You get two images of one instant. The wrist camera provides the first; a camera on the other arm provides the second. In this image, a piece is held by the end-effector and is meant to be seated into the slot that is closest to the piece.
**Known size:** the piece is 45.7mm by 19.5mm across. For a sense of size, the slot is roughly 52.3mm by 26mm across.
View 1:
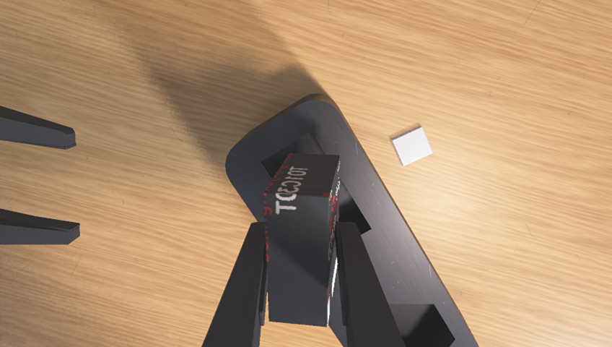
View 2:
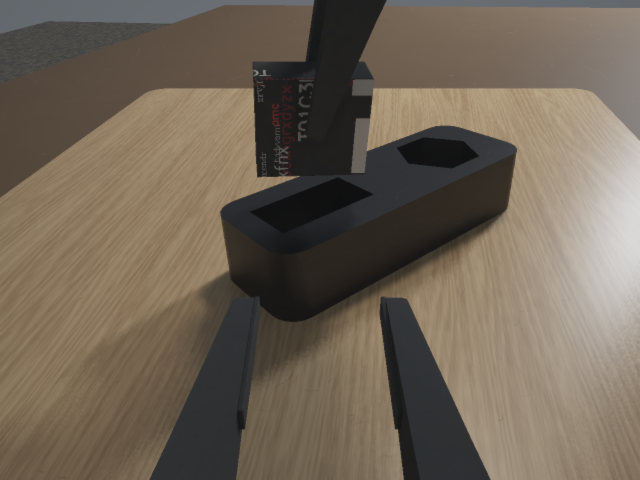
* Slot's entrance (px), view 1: (317, 195)
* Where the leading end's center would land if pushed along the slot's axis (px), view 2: (311, 203)
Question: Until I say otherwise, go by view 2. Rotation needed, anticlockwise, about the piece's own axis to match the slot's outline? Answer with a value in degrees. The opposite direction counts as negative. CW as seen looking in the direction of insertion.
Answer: 32
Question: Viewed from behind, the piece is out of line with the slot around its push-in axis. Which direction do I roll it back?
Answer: Counterclockwise
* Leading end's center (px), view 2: (308, 164)
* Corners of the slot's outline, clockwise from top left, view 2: (249, 211), (337, 177), (374, 194), (283, 233)
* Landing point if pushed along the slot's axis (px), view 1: (315, 193)
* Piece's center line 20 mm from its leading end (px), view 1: (307, 231)
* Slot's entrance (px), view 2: (312, 202)
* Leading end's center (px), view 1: (314, 208)
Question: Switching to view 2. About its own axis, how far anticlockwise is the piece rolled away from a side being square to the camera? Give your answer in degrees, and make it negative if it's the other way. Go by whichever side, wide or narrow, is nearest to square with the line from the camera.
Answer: 7
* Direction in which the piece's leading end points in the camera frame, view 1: [0.16, -0.33, 0.93]
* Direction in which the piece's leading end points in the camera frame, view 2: [-0.04, 0.79, 0.61]
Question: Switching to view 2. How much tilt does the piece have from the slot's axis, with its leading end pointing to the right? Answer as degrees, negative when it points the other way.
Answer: -5
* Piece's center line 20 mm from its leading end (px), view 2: (310, 122)
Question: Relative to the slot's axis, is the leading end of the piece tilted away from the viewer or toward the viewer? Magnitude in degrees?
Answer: 6° away
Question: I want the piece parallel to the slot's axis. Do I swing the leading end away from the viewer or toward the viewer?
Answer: Toward
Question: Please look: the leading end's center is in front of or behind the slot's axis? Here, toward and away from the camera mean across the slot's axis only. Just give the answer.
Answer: In front
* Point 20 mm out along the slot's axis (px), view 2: (310, 162)
